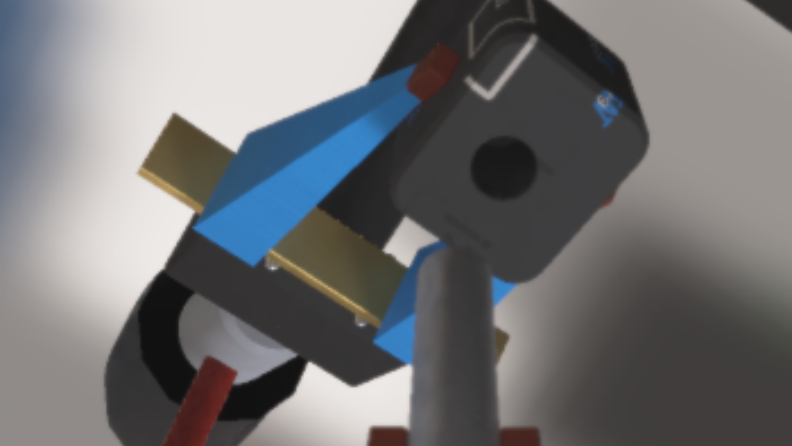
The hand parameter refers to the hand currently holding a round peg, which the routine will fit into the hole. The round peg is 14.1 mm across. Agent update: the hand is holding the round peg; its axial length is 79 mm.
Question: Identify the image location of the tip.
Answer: (454, 280)
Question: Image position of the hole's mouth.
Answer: (503, 168)
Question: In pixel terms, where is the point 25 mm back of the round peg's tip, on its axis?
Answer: (454, 350)
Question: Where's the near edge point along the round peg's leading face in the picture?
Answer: (453, 246)
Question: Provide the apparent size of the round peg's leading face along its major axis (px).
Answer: 75
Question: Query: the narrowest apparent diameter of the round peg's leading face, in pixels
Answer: 67
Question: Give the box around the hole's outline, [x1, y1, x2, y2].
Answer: [470, 136, 536, 199]
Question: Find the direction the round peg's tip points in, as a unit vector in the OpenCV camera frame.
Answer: [0.01, -0.59, 0.81]
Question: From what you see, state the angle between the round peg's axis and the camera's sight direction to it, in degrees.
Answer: 28
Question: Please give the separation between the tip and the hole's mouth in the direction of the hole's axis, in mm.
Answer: 53
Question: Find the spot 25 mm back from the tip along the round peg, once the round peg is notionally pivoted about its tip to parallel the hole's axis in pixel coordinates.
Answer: (454, 350)
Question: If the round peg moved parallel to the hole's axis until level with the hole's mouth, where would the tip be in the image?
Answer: (455, 167)
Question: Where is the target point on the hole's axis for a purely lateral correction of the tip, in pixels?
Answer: (512, 281)
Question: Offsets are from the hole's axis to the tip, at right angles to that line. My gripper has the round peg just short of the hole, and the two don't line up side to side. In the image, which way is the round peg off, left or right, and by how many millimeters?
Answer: Left, 11 mm
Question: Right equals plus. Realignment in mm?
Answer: 11 mm
